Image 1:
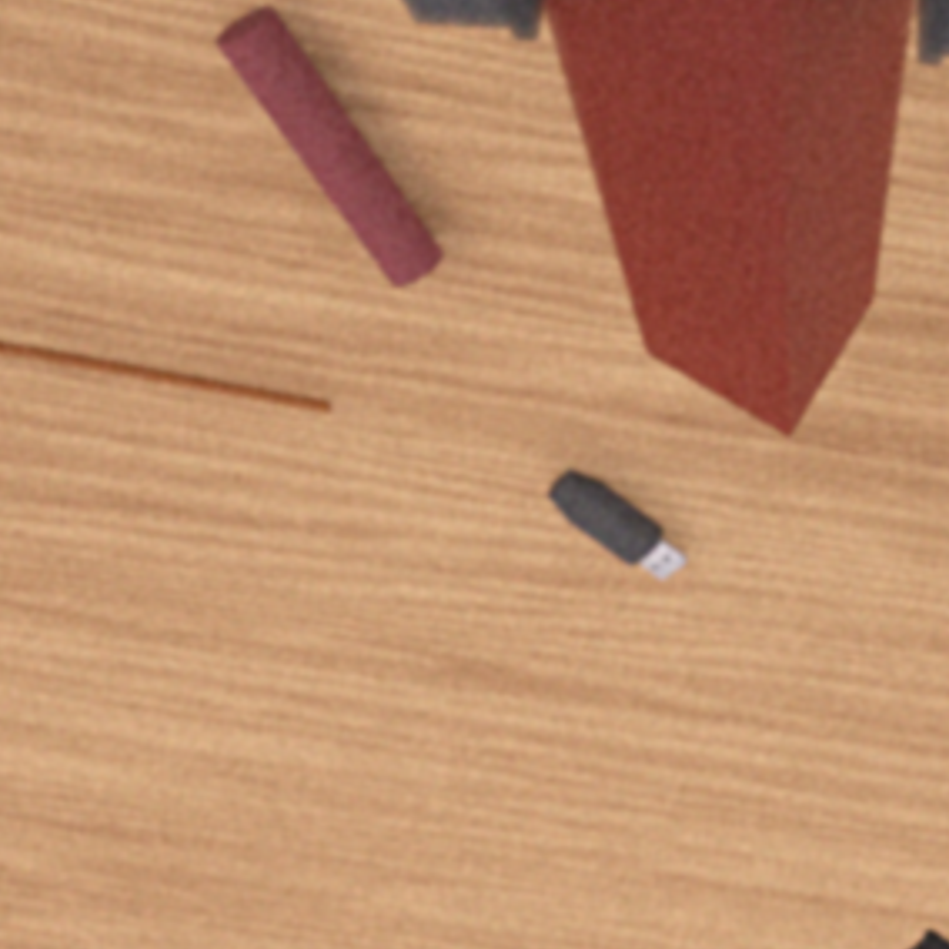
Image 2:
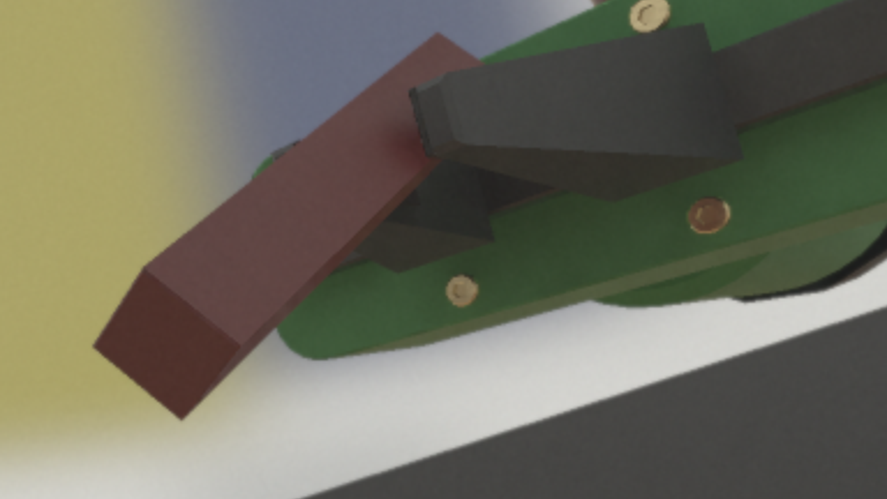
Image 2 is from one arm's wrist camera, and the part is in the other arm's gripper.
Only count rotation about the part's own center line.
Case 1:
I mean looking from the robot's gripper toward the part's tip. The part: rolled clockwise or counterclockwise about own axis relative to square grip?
clockwise
